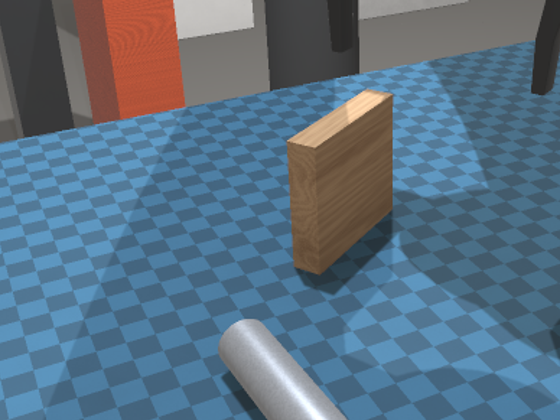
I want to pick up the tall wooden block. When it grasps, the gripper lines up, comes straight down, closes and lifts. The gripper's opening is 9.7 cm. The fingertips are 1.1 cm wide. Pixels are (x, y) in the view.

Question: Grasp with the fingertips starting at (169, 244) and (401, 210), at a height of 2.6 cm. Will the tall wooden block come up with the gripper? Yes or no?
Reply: No
